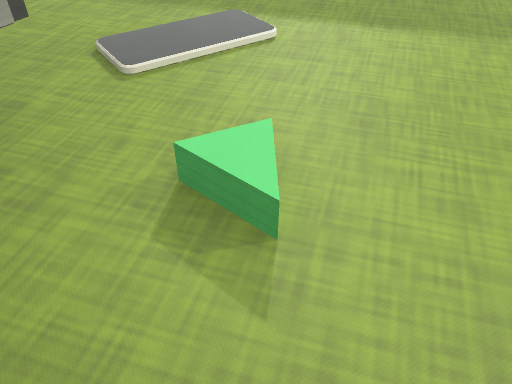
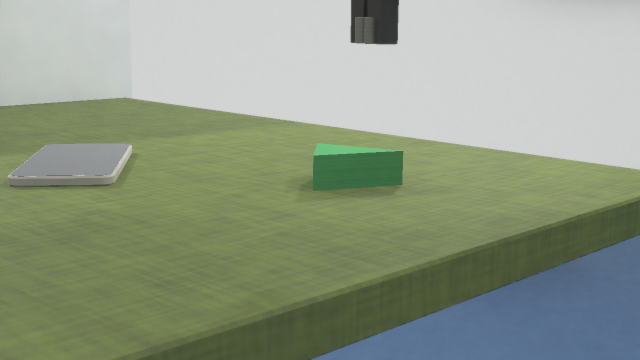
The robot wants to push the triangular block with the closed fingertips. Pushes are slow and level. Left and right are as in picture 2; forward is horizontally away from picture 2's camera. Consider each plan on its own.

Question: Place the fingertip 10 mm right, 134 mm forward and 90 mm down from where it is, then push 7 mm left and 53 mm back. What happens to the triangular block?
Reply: It slides, and turns clockwise by about 40° (seen from above).

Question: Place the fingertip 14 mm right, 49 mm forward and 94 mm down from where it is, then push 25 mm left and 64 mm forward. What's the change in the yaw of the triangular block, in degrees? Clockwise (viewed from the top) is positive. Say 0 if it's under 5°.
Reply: -44
